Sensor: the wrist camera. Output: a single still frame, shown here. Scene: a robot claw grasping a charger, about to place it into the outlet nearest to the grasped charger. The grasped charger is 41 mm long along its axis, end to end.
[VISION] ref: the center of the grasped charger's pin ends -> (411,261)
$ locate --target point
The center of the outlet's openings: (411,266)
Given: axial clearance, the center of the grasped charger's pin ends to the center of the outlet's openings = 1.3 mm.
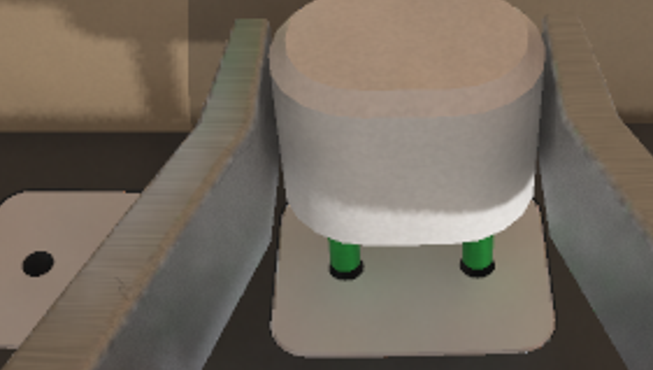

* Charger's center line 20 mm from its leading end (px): (409,161)
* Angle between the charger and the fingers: 90°
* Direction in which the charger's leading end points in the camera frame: [0.00, 0.80, 0.60]
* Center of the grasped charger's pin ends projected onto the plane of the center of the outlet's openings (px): (411,267)
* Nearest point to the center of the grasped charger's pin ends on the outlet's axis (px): (411,260)
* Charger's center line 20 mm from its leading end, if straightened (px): (409,161)
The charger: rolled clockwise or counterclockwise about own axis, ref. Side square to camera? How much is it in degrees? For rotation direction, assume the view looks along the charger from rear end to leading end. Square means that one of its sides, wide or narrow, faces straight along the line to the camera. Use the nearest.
0°
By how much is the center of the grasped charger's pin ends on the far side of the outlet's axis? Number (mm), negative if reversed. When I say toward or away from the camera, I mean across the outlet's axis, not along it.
-0.1
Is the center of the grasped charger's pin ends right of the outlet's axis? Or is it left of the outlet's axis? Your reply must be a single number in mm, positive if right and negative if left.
0.0
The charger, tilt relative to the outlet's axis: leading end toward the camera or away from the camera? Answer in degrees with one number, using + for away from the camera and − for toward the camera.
0
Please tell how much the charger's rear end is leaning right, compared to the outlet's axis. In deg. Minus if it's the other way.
0
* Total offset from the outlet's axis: 0.1 mm
